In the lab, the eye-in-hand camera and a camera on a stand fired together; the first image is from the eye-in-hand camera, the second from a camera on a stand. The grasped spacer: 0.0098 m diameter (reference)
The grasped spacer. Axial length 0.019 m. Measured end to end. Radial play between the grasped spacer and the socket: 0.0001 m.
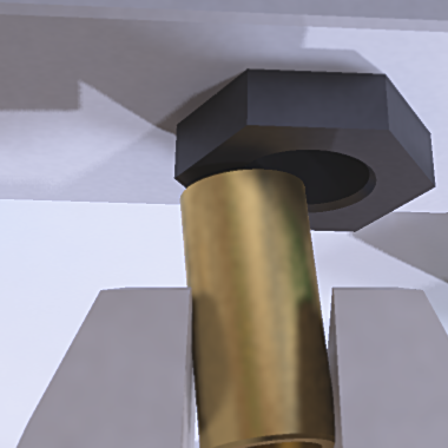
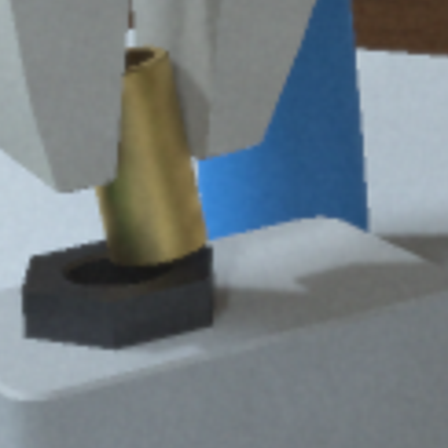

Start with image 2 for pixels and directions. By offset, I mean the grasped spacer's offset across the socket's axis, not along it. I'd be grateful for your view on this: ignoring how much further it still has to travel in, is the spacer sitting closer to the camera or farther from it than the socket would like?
farther
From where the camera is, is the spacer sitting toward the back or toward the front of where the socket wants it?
back
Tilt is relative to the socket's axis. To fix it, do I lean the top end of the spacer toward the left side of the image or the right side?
Right side
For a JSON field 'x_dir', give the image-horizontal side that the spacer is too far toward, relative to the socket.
right
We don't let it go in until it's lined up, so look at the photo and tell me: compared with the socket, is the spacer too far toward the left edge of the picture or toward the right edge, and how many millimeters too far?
Toward the right edge, 4.1 mm
